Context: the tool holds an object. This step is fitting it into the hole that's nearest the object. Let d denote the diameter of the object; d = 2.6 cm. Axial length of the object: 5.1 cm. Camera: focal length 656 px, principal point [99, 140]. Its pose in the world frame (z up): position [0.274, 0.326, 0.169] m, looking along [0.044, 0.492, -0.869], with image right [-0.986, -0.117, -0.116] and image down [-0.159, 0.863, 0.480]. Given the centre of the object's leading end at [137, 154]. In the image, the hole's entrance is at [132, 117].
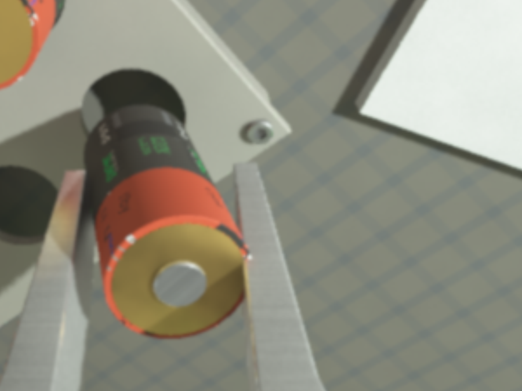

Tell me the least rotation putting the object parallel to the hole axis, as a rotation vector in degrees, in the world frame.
[-5, 11, 0]
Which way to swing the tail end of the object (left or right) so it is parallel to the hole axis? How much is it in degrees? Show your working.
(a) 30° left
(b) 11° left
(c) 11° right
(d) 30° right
Tip at [137, 154]
50 mm back along its center line: [179, 281]
If it were straight, that would be at [118, 297]
The difference has a component of 57.7 px right
At about 5.81 px/mm, that's 57.7 / 5.81 = 9.9 mm
Its tail end leans asin(9.9 / 50) = 11° that way, so its tip points left
=> b
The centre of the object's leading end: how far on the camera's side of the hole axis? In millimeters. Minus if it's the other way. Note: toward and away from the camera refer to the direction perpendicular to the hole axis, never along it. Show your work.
Tip at [137, 154], hole at [132, 117]
Gap along the axis ≈ 10.8 mm
Pushed straight in, it lands at [139, 133]
Its miss has a component of 14.2 px away from the camera
Scale that way ≈ 3.49 px/mm
Offset = 14.2 / 3.49 = 4.1 mm
=> -4.1
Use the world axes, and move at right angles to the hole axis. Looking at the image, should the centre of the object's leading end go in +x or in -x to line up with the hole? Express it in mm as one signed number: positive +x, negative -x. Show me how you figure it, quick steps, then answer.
Move right ≈ -2.4 mm, along [-1.00, -0.02, 0.00]
Move away from the camera ≈ -4.1 mm, along [-0.02, 1.00, 0.00]
x: -2.4 × -1.0 + -4.1 × -0.02 = 2.5 mm
=> 2.5
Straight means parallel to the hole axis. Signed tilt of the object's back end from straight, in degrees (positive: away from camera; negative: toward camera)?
-5°
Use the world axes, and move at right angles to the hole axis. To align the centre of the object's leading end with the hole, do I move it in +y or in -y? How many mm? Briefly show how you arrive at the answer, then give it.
Move right ≈ -2.4 mm, along [-1.00, -0.02, 0.00]
Move away from the camera ≈ -4.1 mm, along [-0.02, 1.00, 0.00]
y: -2.4 × -0.02 + -4.1 × 1.0 = -4.1 mm
=> -y, 4.1 mm
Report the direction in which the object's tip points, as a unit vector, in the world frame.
[0.20, 0.09, -0.98]
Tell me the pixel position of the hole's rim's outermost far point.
[126, 162]
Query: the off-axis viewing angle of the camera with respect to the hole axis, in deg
27°
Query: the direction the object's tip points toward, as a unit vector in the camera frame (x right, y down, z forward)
[-0.09, -0.42, 0.90]
